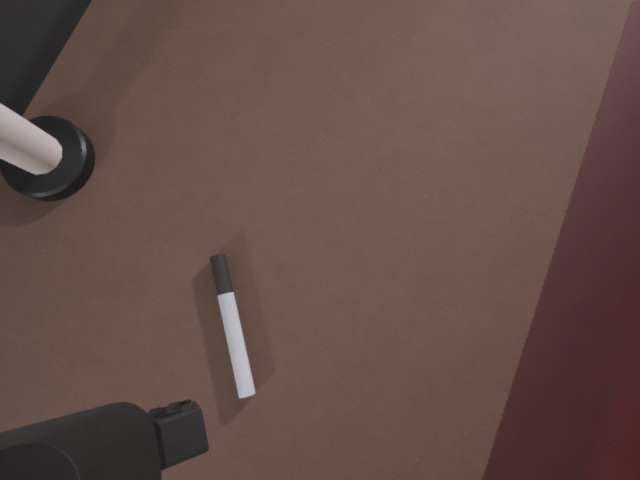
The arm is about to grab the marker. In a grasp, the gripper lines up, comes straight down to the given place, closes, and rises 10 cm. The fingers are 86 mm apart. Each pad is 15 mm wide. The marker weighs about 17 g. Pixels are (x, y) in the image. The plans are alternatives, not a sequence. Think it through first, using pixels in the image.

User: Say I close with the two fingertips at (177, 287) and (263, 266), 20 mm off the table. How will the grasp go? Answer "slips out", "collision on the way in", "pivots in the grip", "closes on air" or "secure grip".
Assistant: Way in: clear.
Between the pads: nothing. They close 4 mm short of it.
Answer: closes on air

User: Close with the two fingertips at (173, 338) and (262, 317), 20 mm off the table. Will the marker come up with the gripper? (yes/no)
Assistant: Way in: clear.
Between the pads: nothing. They close 4 mm short of it.
Answer: no
